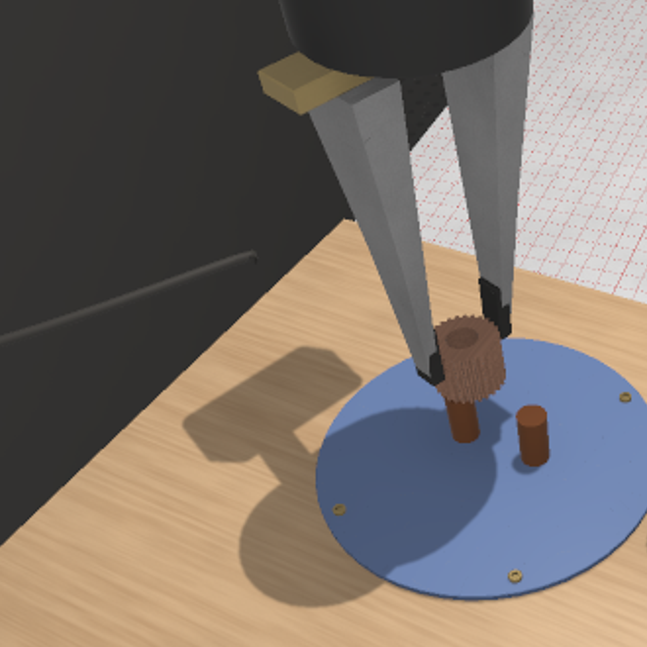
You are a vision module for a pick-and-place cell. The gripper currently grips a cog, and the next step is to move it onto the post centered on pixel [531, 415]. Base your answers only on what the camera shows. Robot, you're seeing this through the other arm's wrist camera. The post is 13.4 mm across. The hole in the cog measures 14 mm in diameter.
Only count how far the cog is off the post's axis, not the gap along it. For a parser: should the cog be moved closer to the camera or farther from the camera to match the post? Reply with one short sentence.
It should be moved closer to the camera.
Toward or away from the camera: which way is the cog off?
Away from the camera
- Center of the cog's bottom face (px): [470, 379]
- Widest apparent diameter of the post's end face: 31 px
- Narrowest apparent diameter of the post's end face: 22 px
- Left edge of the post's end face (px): [515, 417]
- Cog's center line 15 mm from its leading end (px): [464, 349]
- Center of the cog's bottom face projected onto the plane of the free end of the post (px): [471, 383]
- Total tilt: 2.9°
